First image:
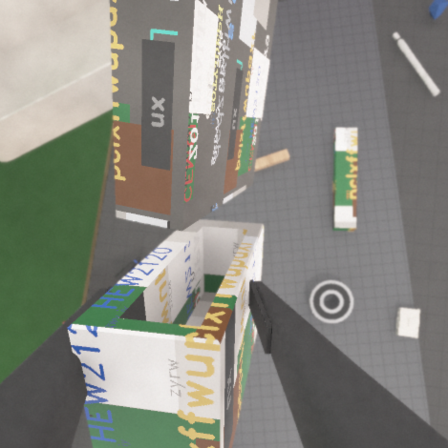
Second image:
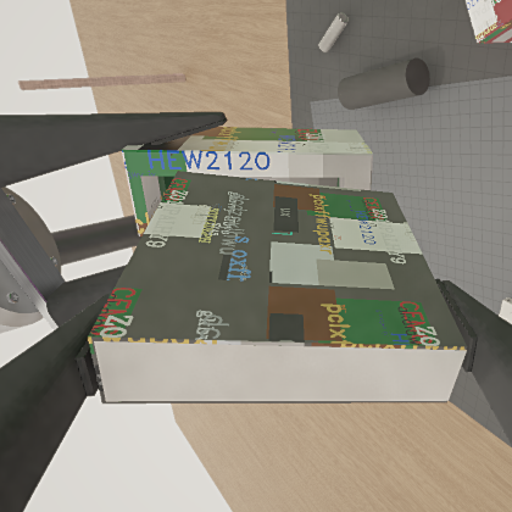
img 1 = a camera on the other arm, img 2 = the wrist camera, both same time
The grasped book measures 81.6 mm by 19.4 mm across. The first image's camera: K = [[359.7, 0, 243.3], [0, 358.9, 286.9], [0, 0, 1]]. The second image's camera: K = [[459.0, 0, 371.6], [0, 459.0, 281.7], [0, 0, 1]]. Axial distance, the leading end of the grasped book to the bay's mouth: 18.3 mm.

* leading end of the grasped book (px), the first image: (202, 197)
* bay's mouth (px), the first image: (201, 261)
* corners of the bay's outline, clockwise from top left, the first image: (202, 226), (247, 229), (200, 326), (118, 318)
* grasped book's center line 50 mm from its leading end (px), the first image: (214, 33)
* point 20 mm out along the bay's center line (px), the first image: (200, 203)
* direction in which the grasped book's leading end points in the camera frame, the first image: [-0.13, 0.89, 0.44]
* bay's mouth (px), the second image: (248, 200)
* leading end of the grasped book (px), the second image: (288, 205)
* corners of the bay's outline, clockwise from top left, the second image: (140, 176), (344, 177), (343, 222), (149, 224)
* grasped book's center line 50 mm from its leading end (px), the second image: (289, 273)
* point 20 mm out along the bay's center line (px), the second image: (244, 216)
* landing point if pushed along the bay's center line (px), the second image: (288, 191)
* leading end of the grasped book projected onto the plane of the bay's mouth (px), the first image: (203, 244)
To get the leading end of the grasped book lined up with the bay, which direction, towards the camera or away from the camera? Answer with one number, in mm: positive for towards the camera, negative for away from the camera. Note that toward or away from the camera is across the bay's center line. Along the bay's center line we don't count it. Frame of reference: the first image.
17.8
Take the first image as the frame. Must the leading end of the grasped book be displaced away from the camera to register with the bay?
no
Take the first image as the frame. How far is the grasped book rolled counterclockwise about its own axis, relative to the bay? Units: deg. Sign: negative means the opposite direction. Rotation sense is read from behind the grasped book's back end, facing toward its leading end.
-6
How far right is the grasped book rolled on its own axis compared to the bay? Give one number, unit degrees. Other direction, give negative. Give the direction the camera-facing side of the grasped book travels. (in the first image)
-6
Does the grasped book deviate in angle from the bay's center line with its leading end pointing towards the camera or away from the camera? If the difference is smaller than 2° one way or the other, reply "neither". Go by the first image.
neither
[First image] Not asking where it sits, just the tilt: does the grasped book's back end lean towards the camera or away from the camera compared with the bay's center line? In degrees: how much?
towards, 1°
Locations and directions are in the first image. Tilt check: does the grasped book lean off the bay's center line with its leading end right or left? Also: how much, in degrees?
left, 5°
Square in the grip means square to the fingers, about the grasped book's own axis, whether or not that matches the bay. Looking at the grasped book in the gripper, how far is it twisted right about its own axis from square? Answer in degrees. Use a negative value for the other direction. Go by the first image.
-6
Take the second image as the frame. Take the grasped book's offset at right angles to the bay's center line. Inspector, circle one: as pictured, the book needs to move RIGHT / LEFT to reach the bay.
Left
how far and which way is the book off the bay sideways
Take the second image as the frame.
16.4 mm right
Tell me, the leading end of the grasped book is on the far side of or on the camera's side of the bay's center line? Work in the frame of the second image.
camera's side
